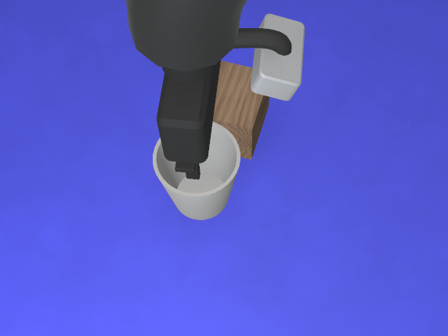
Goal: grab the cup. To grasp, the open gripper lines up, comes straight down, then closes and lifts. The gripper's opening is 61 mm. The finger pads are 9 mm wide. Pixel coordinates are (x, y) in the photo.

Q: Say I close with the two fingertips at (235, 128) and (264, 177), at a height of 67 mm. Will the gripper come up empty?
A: Yes.
